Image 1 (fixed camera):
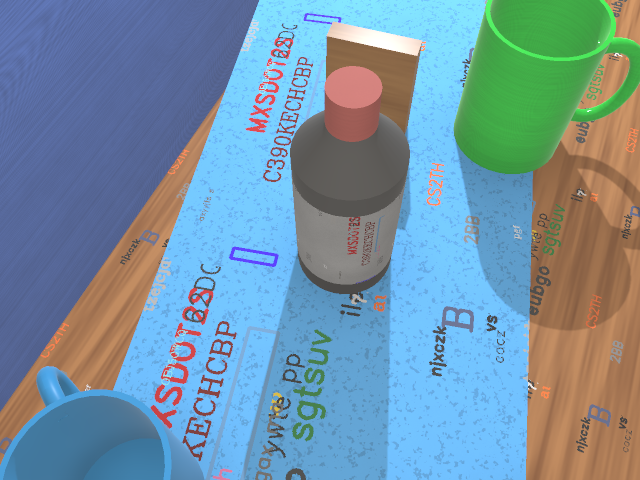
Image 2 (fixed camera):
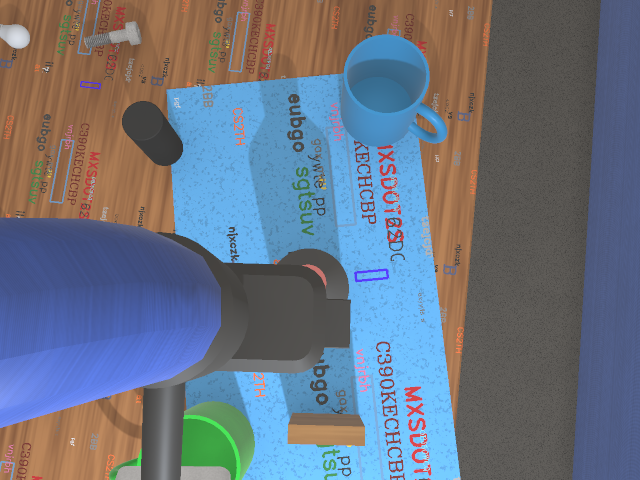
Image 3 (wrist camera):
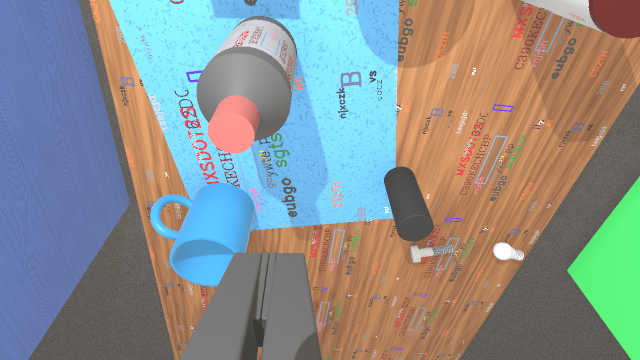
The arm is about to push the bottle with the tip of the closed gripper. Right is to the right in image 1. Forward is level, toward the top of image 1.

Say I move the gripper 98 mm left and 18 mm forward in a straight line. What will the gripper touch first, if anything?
Nothing
